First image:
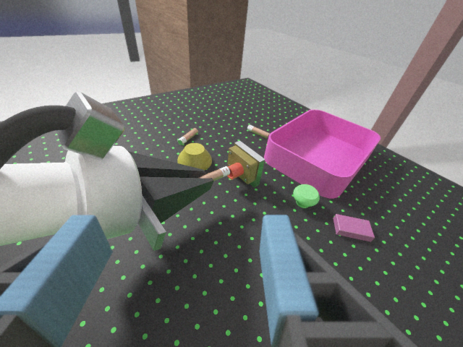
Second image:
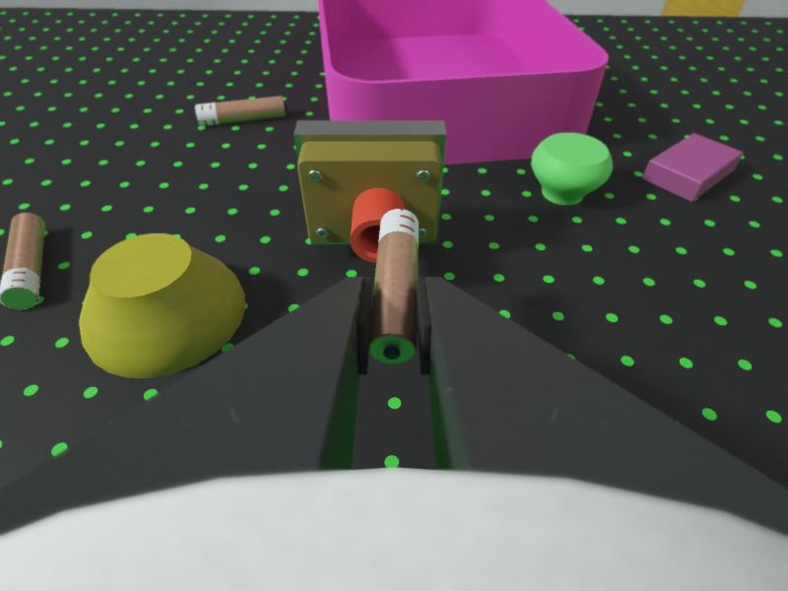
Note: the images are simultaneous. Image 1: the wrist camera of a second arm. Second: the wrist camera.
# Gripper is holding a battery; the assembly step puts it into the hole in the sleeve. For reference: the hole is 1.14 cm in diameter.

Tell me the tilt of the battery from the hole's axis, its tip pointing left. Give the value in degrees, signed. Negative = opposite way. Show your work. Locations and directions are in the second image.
Tip at [399, 223]
30 mm back along its center line: [394, 302]
If it were straight, that would be at [400, 302]
The difference has a component of 5.9 px left
At about 4.28 px/mm, that's 5.9 / 4.28 = 1.4 mm
Its tail end leans asin(1.4 / 30) = 3° that way, so its tip points right
=> -3

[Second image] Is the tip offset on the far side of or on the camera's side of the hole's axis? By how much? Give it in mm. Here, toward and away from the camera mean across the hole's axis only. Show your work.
The second image: tip at [399, 223], hole at [378, 242]
The first image: tip at [227, 170], hole at [229, 173]
Let g be the gap along the axis, d the offset away from the second image's camera, and s the offset to the right in the second image
s ≈ 6.3 mm
In the second image it looks -5.3 mm out along the axis: 0.64 g + 0.77 d - 0.02 s = -5.3
In the first image it looks 0.6 mm out along the axis: 0.86 g + 0.39 d - 0.31 s = 0.6
Solving: g = 9.7 mm, d = -14.7 mm
=> Camera's side, 14.7 mm
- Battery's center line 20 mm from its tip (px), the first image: [213, 176]
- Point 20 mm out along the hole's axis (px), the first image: [216, 179]
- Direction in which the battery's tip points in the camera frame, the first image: [0.80, -0.34, 0.49]
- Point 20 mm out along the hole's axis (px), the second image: [376, 287]
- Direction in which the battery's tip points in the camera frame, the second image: [0.05, -0.72, 0.69]
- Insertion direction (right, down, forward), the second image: [0.00, -0.72, 0.69]
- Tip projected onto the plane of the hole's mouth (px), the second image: [399, 203]
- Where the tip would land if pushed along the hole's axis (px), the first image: [233, 167]
